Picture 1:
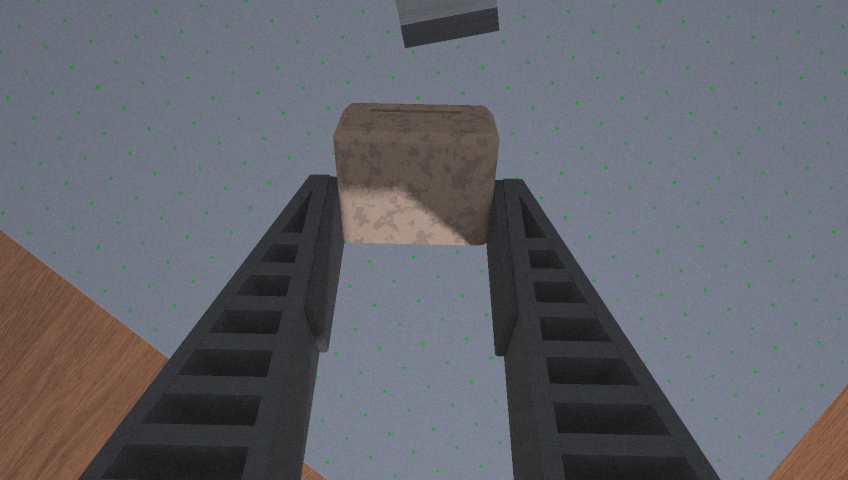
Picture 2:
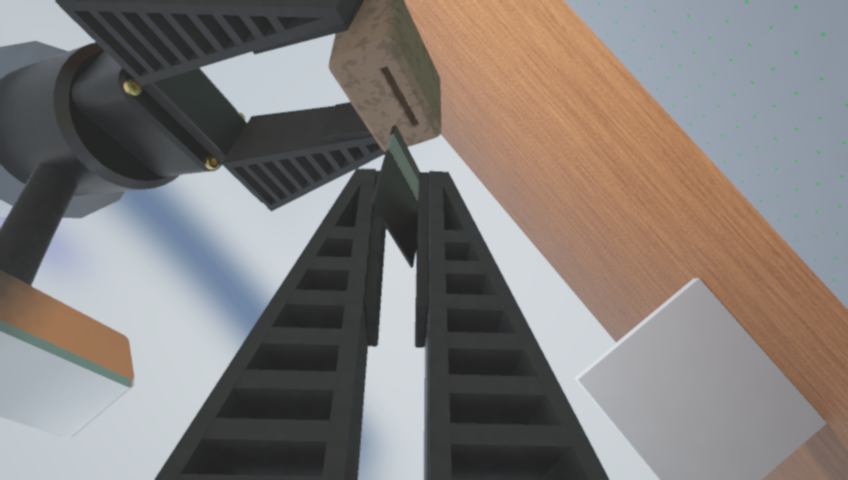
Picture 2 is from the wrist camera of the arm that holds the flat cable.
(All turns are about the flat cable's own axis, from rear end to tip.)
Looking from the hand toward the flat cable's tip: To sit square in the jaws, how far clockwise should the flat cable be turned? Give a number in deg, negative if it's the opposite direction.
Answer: 26.2
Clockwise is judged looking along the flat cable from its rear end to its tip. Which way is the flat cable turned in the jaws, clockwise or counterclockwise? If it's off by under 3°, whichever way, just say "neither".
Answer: Counterclockwise
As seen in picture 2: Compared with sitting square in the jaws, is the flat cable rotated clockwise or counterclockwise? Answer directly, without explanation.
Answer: Counterclockwise
